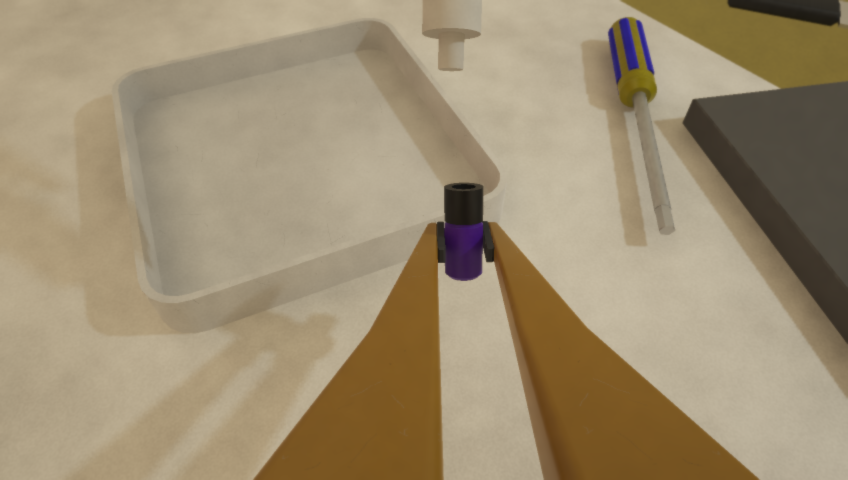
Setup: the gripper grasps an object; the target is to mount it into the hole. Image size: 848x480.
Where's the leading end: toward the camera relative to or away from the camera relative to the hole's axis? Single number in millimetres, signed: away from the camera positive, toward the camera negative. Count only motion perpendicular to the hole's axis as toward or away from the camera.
-5.6

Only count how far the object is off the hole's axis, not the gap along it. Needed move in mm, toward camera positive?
-5.6 mm

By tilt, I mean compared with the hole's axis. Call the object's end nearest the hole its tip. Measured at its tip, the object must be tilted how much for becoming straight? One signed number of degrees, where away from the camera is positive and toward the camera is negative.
+8.2°

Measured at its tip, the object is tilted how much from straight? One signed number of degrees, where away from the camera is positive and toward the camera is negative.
-8.2°

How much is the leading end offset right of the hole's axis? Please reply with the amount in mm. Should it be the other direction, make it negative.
-3.1

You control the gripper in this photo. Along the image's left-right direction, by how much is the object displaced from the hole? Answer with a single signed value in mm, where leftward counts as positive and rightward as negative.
+3.1 mm

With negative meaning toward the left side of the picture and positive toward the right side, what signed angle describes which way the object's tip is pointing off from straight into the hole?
-1.6°
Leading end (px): (450, 69)
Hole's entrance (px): (463, 186)
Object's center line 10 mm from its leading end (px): (451, 23)
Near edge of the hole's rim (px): (463, 189)
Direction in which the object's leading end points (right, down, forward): [-0.02, 0.99, 0.17]
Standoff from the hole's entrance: 28.4 mm
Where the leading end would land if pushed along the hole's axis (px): (451, 191)
